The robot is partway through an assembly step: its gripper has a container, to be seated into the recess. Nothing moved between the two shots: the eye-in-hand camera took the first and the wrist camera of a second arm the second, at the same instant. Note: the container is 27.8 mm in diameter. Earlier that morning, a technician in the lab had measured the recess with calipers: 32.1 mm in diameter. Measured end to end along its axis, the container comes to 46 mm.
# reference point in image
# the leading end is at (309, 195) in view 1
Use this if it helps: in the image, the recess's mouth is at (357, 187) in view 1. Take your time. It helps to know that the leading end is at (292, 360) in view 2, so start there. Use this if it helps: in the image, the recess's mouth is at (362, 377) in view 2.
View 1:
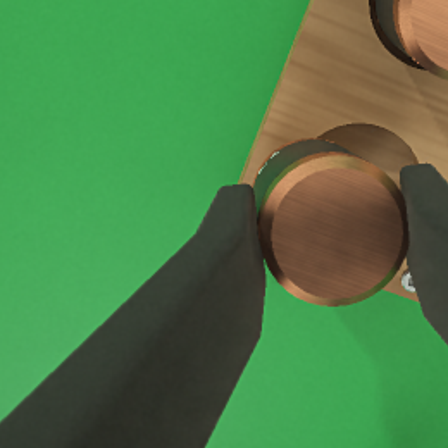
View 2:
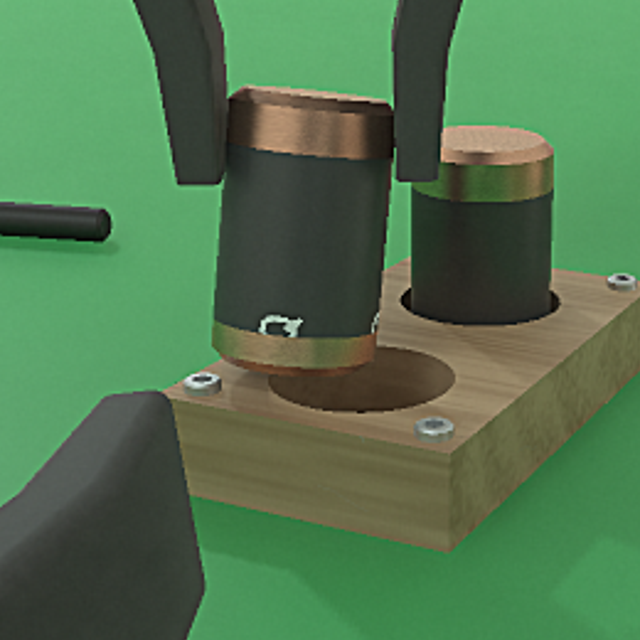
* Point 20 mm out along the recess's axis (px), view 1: (366, 214)
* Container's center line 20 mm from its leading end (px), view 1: (319, 209)
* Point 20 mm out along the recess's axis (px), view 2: (361, 267)
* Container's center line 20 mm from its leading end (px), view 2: (302, 245)
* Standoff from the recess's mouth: 3.0 mm
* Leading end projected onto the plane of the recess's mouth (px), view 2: (293, 377)
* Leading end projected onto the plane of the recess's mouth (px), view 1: (309, 191)
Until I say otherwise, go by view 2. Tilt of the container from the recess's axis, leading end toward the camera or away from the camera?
Toward
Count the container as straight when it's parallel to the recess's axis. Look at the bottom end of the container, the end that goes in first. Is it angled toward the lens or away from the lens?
toward
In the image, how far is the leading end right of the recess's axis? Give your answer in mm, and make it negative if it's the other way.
-11.8
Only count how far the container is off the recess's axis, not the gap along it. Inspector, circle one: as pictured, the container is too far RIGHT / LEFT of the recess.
Left
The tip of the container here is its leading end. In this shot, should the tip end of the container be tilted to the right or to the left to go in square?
It should be tilted to the right.
